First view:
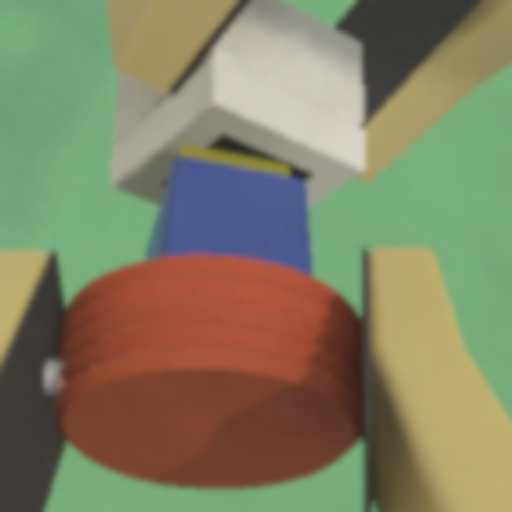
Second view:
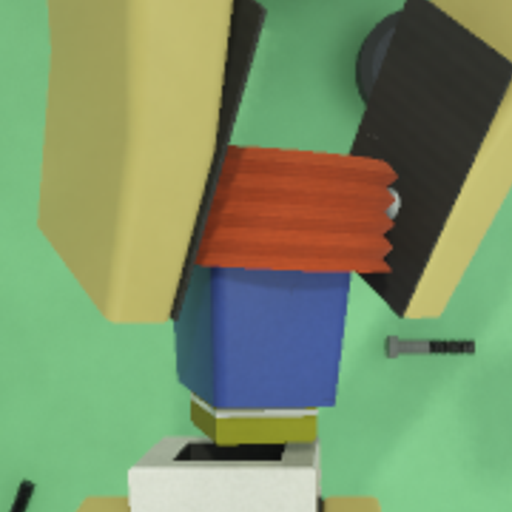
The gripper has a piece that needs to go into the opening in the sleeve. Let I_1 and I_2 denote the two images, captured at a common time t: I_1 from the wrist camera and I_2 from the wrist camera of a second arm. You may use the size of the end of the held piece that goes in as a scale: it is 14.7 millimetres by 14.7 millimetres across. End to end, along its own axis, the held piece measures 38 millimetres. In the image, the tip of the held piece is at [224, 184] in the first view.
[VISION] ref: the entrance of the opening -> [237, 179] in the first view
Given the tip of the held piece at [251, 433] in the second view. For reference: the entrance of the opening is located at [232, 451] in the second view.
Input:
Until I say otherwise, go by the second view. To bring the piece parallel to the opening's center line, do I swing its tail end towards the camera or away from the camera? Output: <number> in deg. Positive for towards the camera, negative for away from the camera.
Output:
-2

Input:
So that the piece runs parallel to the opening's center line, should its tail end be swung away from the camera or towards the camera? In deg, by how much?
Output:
2° away

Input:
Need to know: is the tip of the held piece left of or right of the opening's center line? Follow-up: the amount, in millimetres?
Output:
3.0 mm right

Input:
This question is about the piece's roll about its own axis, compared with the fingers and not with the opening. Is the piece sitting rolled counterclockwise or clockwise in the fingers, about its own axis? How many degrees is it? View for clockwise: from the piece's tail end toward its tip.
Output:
18° clockwise

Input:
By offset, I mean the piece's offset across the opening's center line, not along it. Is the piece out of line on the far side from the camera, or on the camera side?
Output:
On the camera side, 1.9 mm.

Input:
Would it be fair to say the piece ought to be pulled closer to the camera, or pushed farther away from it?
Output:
pushed

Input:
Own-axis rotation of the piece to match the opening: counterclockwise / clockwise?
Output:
clockwise
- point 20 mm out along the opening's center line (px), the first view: [235, 305]
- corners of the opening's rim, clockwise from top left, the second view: [189, 442], [285, 442], [278, 460], [173, 460]
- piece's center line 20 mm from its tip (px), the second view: [255, 292]
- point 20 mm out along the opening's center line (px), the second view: [227, 313]
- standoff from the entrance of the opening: 2.9 mm
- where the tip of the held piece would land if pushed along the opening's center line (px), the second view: [252, 453]
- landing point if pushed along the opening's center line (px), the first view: [224, 166]
